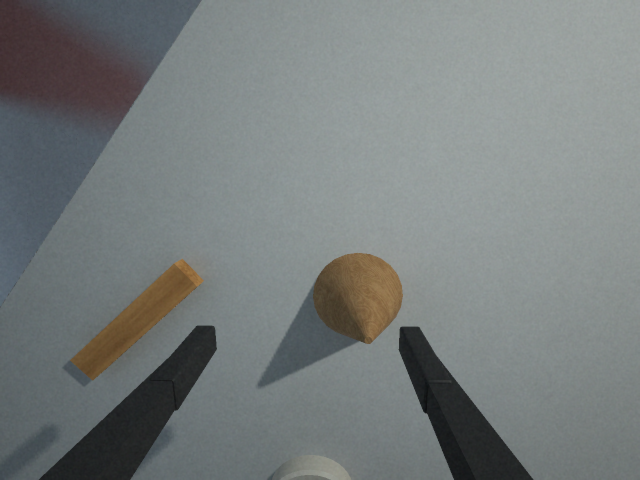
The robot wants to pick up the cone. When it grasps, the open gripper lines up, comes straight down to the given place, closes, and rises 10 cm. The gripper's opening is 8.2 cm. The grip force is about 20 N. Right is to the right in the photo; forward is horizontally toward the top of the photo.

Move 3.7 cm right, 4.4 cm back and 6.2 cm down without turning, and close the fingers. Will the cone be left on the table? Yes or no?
Yes
